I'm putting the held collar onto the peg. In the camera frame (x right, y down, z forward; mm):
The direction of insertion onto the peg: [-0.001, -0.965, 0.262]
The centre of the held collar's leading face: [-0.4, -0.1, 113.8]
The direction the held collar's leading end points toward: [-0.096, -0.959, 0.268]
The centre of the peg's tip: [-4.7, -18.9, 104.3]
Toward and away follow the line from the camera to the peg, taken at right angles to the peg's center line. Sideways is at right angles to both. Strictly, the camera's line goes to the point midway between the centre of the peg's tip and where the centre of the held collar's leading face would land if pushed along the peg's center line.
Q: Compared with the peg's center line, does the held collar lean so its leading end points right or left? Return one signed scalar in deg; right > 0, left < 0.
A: -5

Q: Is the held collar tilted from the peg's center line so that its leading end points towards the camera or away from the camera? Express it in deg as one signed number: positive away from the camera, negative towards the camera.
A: +1

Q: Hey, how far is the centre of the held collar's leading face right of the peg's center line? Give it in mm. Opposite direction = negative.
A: +4.7

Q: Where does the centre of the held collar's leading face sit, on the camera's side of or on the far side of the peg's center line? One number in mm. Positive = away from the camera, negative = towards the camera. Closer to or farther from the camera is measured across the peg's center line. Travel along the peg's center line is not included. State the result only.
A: +14.0
